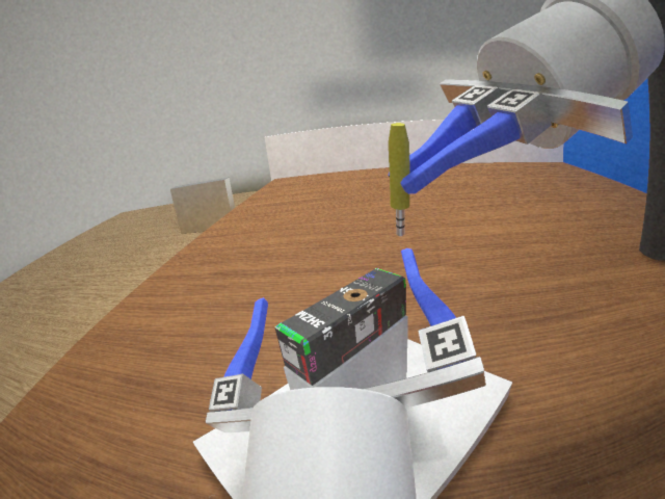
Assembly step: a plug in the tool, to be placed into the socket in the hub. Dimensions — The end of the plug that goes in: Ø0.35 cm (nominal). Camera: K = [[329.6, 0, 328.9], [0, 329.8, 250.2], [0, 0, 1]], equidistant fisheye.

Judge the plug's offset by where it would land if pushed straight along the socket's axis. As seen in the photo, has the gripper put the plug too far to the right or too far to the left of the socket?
It has put it too far to the right.

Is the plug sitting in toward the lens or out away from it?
out

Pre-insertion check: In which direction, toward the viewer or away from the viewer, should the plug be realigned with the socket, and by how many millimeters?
Toward the viewer, 13.8 mm

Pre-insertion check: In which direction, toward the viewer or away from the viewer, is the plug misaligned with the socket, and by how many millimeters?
Away from the viewer, 13.8 mm

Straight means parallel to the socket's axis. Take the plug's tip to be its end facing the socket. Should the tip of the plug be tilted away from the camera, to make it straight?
No
